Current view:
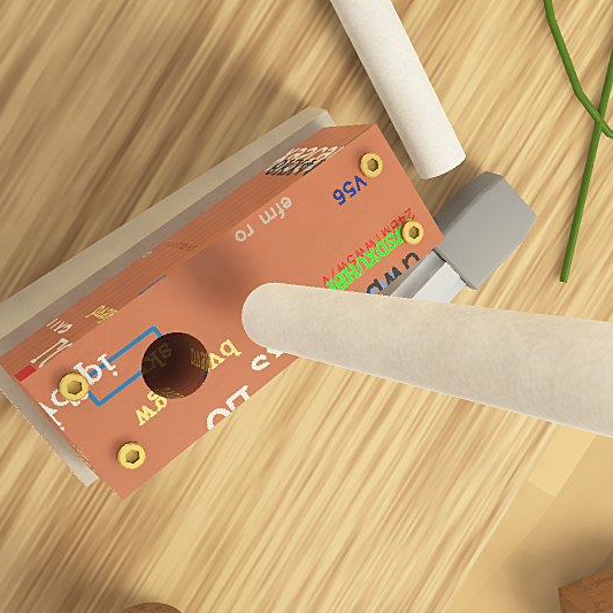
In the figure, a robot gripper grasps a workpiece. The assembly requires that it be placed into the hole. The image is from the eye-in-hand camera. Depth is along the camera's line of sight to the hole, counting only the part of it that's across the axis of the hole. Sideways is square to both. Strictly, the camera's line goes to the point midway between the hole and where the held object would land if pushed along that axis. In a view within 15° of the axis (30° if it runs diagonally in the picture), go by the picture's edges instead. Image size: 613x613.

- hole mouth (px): [175, 365]
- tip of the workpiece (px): [274, 315]
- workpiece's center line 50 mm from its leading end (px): [410, 341]
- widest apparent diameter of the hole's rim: 69 px
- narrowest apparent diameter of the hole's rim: 65 px
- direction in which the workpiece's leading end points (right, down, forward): [-0.56, -0.07, 0.82]
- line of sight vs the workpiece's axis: 21°
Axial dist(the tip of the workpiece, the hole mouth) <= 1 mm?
no
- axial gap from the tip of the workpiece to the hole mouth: 8.2 mm
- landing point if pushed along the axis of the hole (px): [256, 310]
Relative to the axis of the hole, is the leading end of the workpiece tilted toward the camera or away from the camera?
away
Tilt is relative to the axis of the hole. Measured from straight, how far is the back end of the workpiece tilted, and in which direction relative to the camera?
2°, toward the camera
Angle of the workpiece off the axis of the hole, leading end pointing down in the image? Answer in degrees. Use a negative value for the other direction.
2
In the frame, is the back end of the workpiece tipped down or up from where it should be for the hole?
up
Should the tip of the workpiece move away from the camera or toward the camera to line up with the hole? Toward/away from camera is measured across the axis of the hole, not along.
toward
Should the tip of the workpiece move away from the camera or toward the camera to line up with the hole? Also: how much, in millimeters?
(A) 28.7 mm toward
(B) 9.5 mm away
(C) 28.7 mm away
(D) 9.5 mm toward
D
